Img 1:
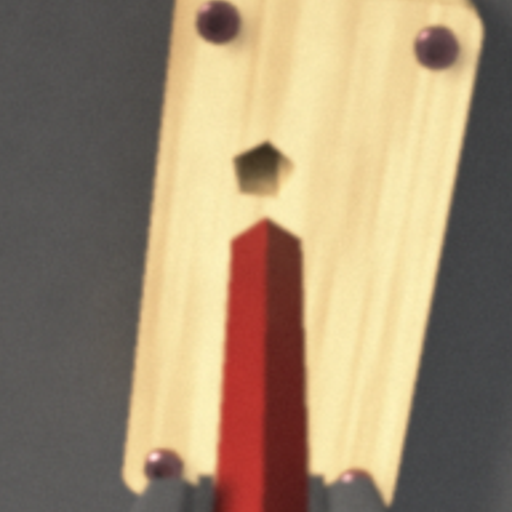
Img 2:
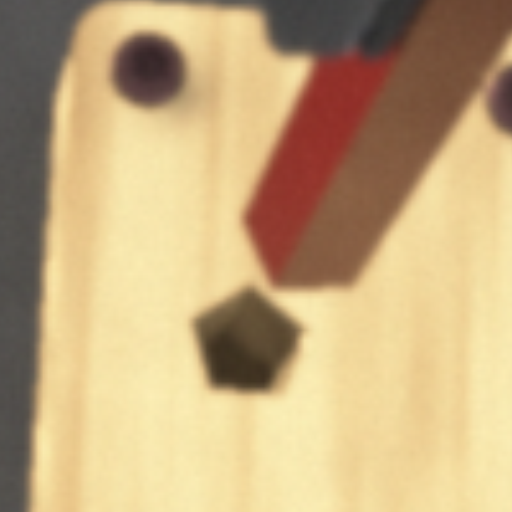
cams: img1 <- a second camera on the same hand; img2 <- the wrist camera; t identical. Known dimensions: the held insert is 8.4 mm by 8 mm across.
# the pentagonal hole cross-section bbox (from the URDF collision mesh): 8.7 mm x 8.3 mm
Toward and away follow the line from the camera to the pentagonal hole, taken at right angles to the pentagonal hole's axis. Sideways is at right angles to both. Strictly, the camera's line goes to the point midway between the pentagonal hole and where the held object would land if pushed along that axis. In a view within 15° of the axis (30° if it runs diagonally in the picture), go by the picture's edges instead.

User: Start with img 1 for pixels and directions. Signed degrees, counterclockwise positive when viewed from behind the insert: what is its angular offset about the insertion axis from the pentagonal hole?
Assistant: +7
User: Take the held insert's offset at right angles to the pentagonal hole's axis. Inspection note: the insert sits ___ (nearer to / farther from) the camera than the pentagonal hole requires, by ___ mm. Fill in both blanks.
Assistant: Nearer to, 1.0 mm
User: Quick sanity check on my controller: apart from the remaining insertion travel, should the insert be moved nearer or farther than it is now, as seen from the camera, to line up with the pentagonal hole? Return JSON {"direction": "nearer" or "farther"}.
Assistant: {"direction": "farther"}
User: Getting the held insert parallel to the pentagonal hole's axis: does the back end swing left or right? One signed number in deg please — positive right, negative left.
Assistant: 1
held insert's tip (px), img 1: (266, 249)
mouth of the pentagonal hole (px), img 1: (263, 171)
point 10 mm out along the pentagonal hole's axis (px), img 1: (263, 204)
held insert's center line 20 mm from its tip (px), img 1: (265, 337)
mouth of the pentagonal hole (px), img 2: (248, 343)
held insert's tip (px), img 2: (306, 236)
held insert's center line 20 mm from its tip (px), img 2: (359, 140)
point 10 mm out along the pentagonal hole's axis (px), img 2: (270, 309)
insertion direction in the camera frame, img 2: [0.00, 0.32, 0.95]
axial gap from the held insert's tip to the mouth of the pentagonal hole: 24.6 mm
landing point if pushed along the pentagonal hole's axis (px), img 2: (250, 329)
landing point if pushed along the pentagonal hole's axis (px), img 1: (264, 164)
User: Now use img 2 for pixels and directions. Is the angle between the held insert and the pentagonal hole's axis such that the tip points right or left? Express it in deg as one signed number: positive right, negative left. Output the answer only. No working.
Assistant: 1
